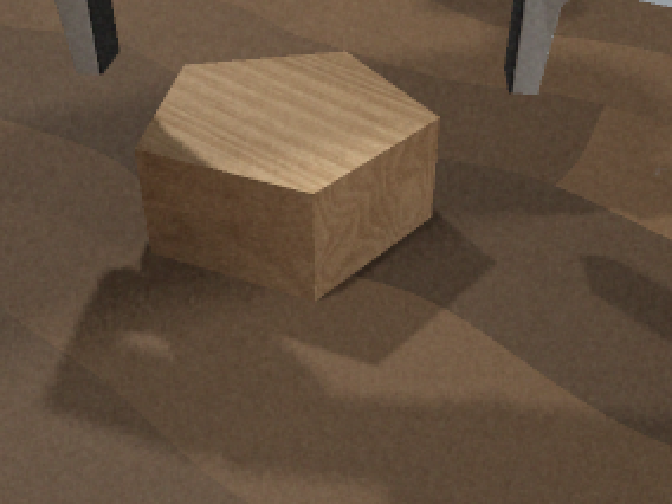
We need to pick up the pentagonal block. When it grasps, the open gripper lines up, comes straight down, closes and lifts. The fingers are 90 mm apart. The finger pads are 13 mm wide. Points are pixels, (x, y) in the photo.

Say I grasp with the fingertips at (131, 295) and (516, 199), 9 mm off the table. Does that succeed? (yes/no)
no
